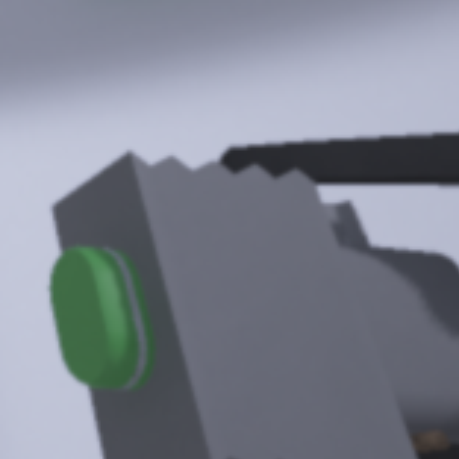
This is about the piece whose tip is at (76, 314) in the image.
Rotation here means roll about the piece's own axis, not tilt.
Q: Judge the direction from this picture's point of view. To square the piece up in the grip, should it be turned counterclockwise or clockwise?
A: Clockwise
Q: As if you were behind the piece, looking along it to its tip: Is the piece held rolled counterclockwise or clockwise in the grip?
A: Clockwise
